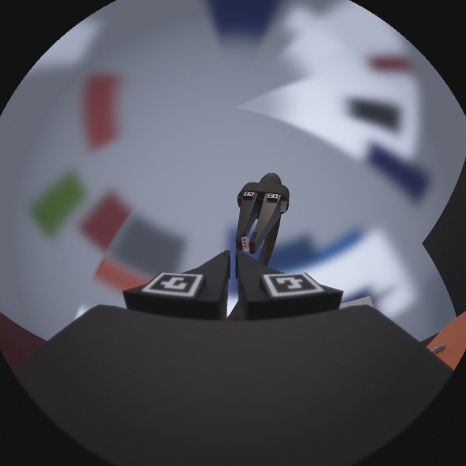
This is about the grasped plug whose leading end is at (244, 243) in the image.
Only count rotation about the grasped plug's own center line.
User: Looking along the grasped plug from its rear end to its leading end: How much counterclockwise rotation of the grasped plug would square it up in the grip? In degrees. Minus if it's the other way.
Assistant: 20
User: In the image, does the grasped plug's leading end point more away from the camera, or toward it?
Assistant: toward
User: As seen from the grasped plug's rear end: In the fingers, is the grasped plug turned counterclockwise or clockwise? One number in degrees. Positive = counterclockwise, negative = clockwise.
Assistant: -20
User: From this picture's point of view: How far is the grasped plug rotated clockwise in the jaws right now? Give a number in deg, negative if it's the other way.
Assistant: -20
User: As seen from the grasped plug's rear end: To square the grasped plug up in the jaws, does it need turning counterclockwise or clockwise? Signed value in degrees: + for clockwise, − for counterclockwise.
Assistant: -20
